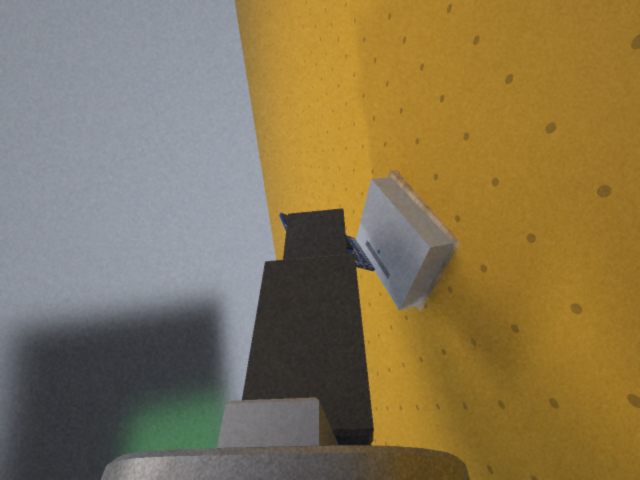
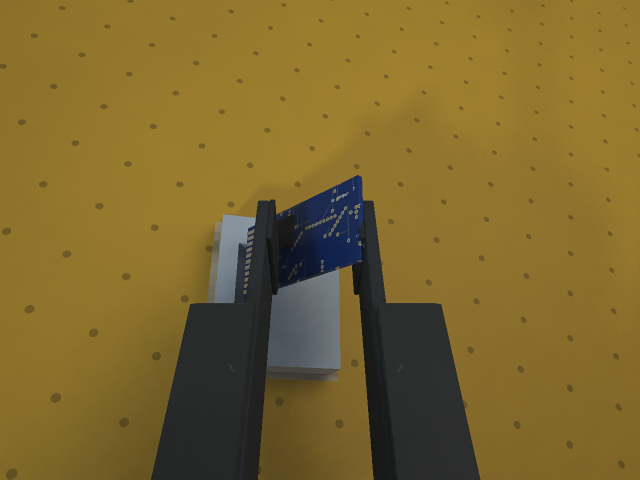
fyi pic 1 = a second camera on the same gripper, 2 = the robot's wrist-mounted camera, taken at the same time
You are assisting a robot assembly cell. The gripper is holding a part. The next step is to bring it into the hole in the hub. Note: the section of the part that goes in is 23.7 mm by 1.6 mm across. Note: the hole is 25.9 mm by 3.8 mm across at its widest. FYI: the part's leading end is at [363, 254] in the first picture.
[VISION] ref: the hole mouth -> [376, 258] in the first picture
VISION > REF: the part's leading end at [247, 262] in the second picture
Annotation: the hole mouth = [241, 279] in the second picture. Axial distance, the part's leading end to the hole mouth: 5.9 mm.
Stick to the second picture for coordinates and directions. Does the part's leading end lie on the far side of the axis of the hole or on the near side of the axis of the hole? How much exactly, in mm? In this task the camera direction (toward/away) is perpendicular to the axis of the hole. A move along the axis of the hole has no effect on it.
Far side, 4 mm

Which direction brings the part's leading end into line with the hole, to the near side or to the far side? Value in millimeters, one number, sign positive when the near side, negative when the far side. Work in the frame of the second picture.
4
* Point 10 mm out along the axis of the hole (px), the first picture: [359, 261]
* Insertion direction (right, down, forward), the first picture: [0.94, -0.15, 0.31]
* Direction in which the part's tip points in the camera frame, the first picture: [0.75, 0.23, 0.61]
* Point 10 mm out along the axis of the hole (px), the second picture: [245, 269]
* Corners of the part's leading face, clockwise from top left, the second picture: [247, 228], [251, 229], [246, 299], [242, 297]
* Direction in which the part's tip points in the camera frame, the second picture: [-0.69, 0.28, 0.66]
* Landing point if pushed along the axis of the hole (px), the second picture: [245, 269]
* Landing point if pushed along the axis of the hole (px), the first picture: [373, 252]
